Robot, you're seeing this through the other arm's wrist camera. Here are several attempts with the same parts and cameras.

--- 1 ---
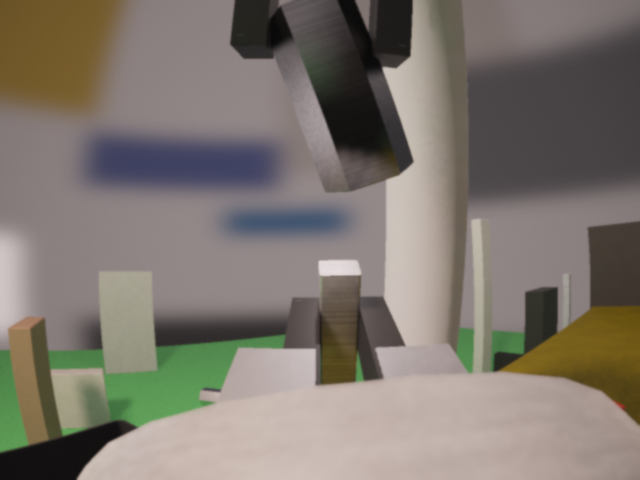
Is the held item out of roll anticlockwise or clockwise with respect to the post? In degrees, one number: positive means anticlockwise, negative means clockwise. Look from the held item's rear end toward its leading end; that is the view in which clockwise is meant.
-2

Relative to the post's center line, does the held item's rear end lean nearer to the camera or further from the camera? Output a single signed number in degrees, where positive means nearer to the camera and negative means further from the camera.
+2

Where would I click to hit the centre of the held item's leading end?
(370, 177)

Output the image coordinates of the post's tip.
(339, 267)

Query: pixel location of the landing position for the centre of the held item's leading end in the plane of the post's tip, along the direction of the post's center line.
(367, 277)

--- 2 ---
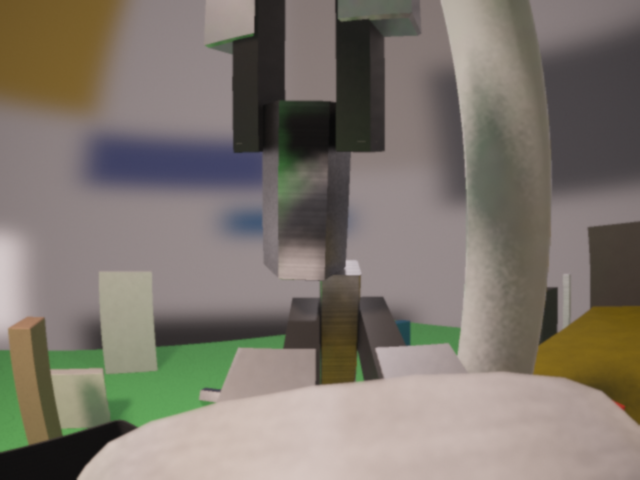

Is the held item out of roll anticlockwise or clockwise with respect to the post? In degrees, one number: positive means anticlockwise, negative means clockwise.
-2

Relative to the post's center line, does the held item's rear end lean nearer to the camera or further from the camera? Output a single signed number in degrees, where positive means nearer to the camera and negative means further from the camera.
0

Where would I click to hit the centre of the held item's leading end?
(304, 266)

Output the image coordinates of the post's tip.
(339, 267)

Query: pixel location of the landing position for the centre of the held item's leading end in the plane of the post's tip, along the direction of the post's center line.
(304, 268)

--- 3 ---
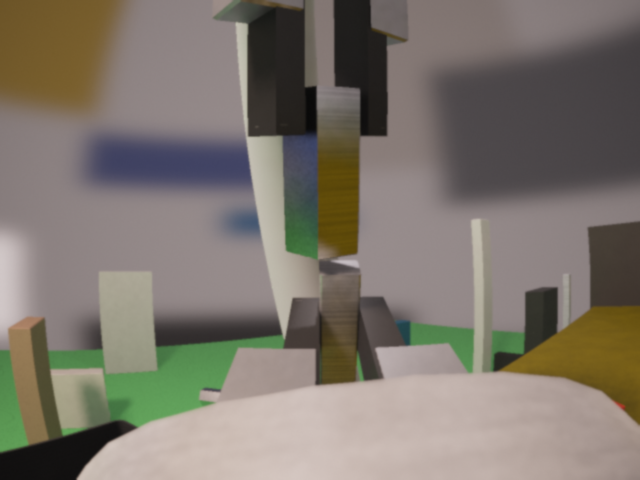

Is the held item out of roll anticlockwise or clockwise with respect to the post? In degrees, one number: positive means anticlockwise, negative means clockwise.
+22

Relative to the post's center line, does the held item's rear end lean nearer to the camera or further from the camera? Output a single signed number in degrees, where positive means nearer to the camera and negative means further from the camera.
0

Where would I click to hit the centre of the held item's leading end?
(323, 246)

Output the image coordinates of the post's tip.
(339, 267)

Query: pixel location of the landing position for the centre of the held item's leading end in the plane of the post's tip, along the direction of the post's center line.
(323, 261)

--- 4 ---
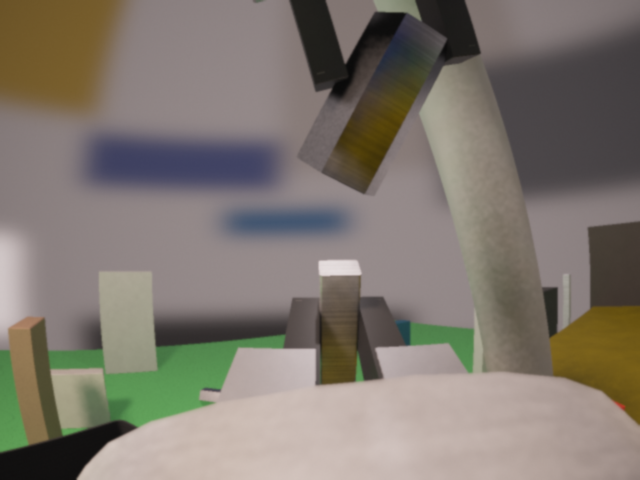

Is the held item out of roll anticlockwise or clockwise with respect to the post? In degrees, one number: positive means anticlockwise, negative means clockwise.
+7

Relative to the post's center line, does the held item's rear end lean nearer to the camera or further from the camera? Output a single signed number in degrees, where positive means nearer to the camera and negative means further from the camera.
-2

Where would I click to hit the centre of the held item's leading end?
(336, 177)

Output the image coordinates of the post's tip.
(339, 267)

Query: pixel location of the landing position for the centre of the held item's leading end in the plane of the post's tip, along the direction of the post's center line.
(335, 269)
